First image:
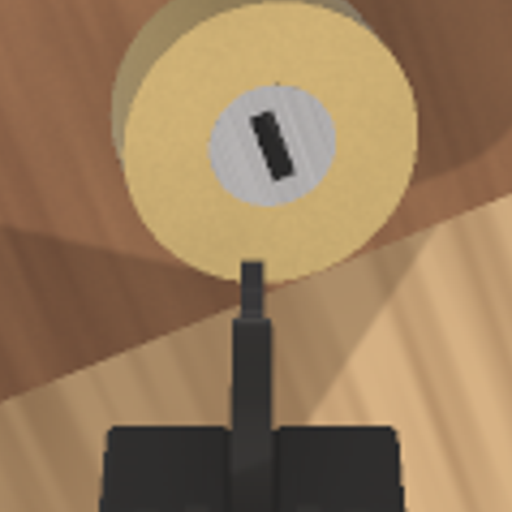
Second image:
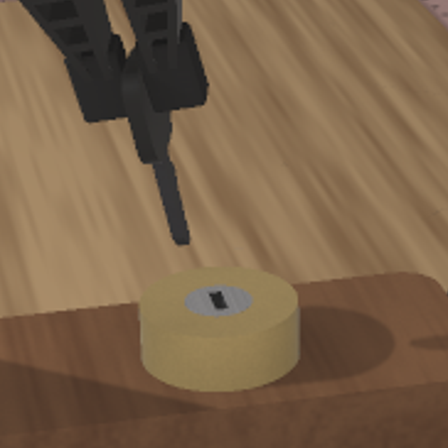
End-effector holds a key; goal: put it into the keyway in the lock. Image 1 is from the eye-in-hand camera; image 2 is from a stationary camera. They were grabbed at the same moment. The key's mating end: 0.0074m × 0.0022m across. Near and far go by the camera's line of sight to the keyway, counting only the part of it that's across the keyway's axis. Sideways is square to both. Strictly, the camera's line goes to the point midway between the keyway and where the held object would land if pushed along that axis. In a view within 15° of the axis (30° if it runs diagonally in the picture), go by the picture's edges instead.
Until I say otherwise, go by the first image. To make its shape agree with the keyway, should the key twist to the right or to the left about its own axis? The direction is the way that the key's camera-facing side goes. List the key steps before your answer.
Across its tip, its midline runs from (240, 271) to (263, 271)
Matched to the keyway, that would run from (241, 274) to (263, 268)
So it's rolled about 19° to the right
Answer: left

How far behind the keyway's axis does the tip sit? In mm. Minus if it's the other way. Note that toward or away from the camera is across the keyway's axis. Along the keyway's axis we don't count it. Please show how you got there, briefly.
The first image: tip at (252, 271), keyway at (272, 145)
The second image: tip at (184, 242), keyway at (218, 300)
Let g be the gap along the axis, d the offset away from the first image's camera, and s the offset to the right in the first image
s ≈ -7.3 mm
In the first image it looks 9.6 mm out along the axis: 0.4 g + 0.92 d + 0.04 s = 9.6
In the second image it looks 11.2 mm out along the axis: 0.9 g - 0.43 d + 0.11 s = 11.2
Solving: g = 15.3 mm, d = 4.1 mm
Answer: 4.1
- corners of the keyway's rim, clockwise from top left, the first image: (248, 118), (272, 108), (296, 173), (273, 182)
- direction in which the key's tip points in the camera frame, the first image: [0.00, -0.41, 0.91]
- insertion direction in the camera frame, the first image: [-0.18, -0.32, 0.93]
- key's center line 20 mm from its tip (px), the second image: (159, 150)
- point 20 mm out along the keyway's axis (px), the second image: (214, 206)
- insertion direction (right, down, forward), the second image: [0.05, 0.96, 0.29]
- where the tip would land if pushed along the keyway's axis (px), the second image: (187, 315)
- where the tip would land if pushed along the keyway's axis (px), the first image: (225, 209)

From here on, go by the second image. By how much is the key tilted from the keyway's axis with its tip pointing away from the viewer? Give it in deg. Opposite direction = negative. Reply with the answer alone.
3

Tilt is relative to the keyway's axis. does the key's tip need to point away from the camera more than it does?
no

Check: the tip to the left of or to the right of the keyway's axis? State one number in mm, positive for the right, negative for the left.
-6.1
